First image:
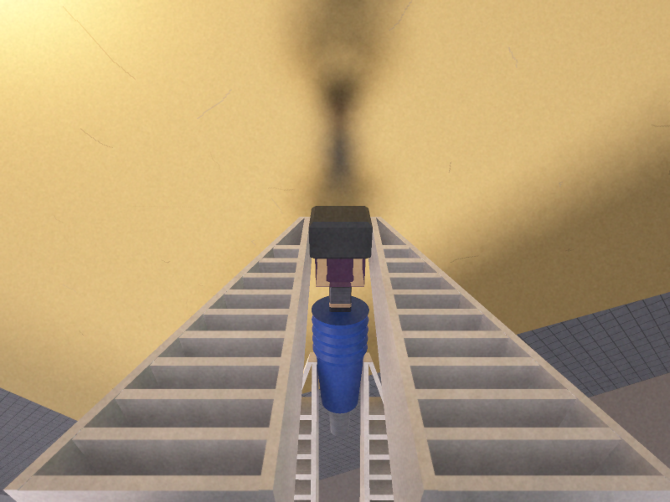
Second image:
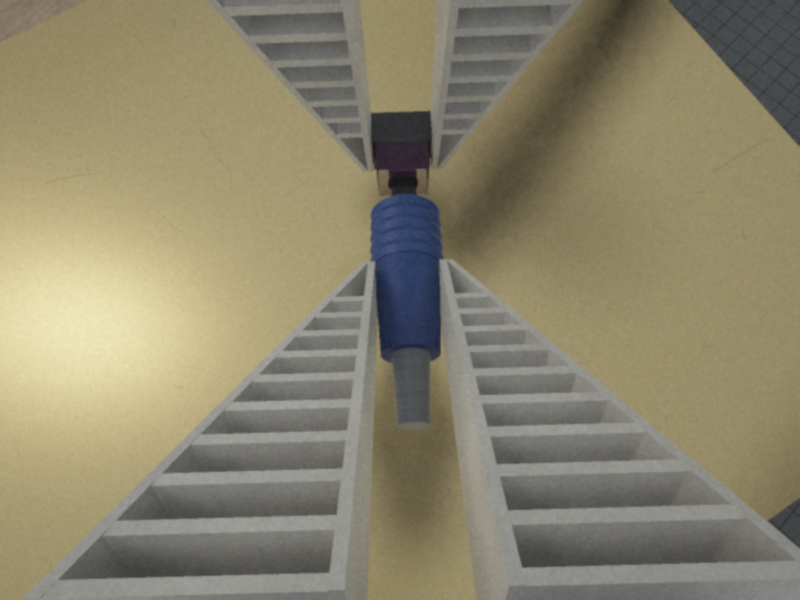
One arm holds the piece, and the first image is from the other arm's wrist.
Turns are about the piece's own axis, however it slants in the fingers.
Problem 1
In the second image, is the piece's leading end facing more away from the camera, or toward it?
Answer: away
